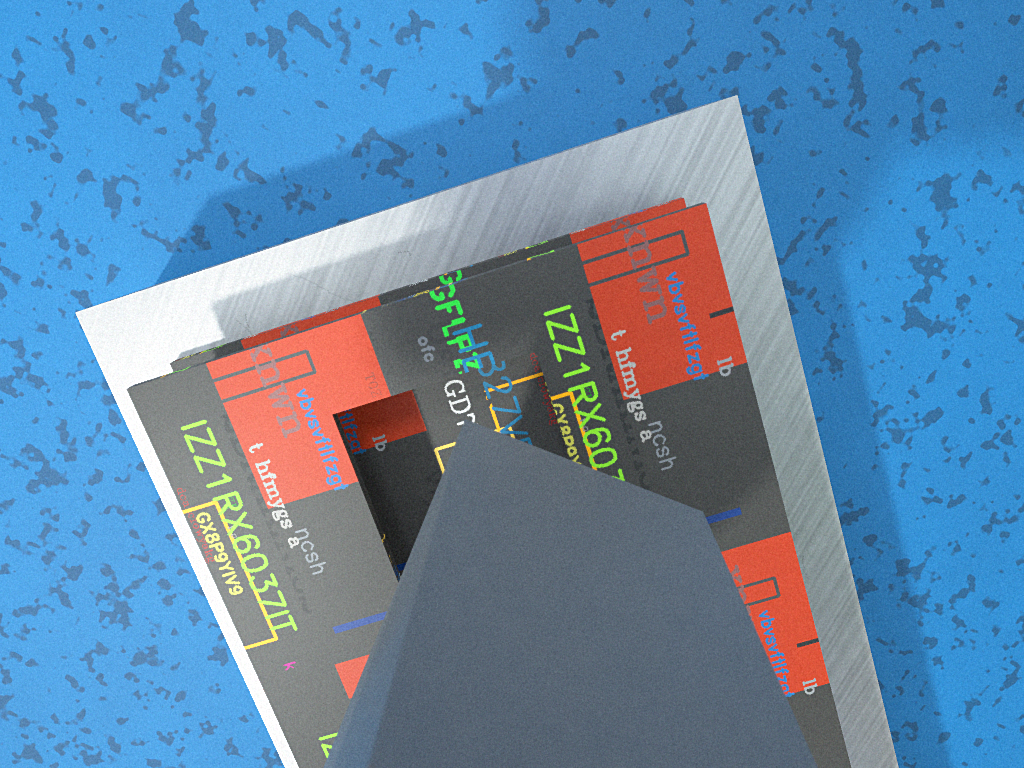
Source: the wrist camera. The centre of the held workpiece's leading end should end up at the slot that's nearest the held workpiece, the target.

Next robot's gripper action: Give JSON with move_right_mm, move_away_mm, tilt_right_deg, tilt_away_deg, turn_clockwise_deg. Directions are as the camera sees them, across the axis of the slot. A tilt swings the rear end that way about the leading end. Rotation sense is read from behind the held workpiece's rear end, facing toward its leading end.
{"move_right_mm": -1.5, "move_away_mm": 0.6, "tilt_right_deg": 2, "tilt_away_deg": -1, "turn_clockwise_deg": -40}
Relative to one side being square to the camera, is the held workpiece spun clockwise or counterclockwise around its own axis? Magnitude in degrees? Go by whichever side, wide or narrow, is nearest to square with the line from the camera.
17.5° clockwise
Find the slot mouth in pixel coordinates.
(492, 548)
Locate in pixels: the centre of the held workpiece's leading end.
(498, 657)
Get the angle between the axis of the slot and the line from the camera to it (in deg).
25.9
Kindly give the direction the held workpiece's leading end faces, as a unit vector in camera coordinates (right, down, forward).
[0.02, -0.27, 0.96]
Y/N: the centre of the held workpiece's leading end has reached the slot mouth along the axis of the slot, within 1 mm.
no
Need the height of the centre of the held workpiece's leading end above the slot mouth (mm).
29
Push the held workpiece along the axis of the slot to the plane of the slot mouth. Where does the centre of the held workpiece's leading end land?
(502, 544)
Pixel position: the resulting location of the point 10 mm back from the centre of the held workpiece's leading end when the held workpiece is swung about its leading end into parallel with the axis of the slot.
(496, 712)
